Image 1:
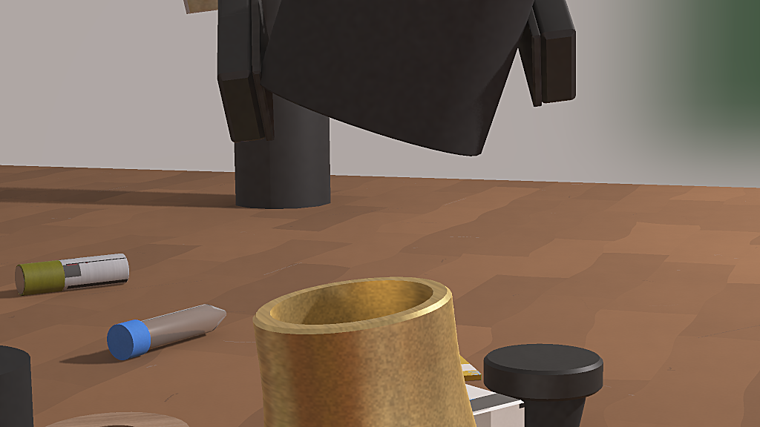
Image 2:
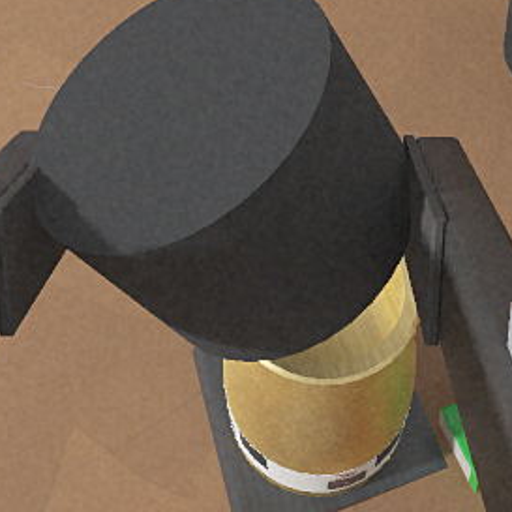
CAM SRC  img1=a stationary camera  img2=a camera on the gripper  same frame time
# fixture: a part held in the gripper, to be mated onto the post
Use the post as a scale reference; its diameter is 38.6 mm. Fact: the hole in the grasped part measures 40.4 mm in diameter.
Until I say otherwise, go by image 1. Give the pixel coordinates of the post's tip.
(351, 301)

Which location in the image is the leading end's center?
(369, 116)

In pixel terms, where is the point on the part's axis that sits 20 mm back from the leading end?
(401, 17)

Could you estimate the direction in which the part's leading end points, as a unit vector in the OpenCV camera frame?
[-0.31, 0.93, 0.17]

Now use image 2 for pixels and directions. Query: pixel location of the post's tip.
(323, 283)

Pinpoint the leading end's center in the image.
(279, 218)

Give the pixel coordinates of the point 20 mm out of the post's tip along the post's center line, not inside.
(326, 229)

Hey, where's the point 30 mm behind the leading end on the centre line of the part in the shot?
(179, 105)

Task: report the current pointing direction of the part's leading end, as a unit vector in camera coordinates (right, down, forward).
[0.43, 0.63, 0.65]

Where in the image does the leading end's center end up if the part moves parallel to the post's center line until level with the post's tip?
(282, 314)

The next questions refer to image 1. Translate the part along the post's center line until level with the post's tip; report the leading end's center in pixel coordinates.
(391, 288)

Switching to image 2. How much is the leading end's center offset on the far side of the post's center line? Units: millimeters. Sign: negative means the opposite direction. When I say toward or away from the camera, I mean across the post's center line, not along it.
-6.6

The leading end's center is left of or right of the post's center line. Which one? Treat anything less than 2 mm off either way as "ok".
Left

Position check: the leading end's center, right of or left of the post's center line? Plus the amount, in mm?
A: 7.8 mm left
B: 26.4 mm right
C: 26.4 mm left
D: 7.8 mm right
A

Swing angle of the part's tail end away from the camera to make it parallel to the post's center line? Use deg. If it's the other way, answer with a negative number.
-0.7

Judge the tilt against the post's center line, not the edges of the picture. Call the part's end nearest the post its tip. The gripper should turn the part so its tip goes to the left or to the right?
So the tip goes to the left.

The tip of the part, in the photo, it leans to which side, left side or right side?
right

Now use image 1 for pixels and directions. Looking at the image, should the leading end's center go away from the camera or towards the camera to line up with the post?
Towards
